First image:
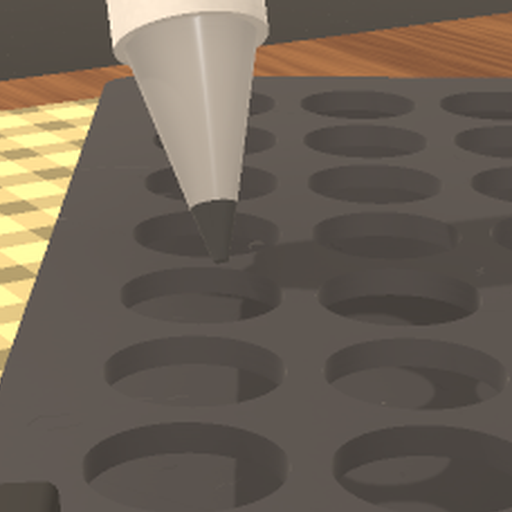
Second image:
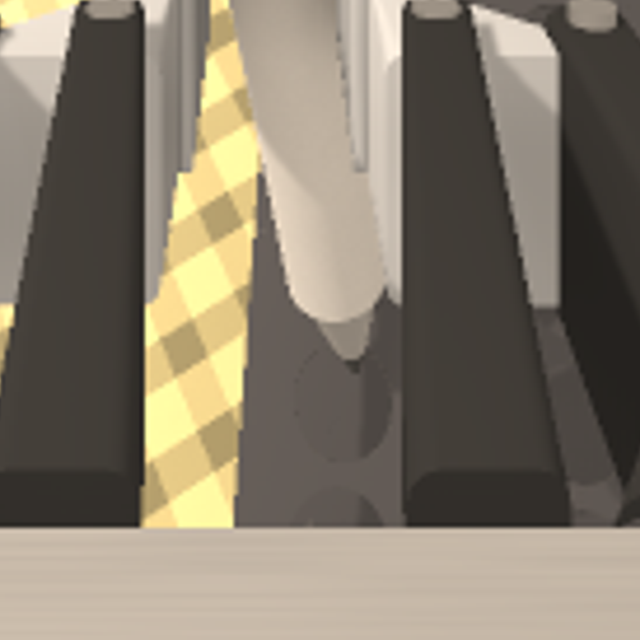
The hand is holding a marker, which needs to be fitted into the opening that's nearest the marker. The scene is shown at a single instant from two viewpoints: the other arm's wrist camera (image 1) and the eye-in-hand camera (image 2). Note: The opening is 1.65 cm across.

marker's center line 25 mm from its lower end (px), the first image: [188, 22]
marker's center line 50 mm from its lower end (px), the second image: [313, 150]
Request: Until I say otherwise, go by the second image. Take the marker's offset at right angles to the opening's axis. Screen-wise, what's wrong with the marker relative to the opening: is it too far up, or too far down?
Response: It's too far up on the screen.
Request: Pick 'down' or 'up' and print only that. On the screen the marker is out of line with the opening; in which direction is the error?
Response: up
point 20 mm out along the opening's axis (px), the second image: [342, 398]
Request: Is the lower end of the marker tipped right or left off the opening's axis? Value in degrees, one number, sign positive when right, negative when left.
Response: 6.3
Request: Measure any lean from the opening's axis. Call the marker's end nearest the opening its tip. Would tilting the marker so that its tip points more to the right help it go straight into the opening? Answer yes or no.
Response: no
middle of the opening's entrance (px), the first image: [201, 294]
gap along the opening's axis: 1.9 mm
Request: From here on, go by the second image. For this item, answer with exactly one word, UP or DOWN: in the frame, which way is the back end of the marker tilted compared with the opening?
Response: UP
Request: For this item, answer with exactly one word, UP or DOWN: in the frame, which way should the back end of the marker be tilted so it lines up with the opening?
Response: DOWN
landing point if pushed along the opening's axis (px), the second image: [355, 370]
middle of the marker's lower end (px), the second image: [355, 369]
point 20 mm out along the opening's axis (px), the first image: [201, 91]
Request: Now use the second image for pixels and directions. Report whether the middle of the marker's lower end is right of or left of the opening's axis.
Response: right
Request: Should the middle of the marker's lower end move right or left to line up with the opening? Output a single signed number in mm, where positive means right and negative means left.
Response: -2.2
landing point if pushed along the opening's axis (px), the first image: [221, 279]
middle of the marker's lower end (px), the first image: [221, 261]
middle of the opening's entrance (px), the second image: [343, 401]
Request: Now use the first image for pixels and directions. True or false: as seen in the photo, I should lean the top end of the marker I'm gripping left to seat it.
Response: False
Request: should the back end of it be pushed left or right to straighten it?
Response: right
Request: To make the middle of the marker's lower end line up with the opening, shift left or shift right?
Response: left
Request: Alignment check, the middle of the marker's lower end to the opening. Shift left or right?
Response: left
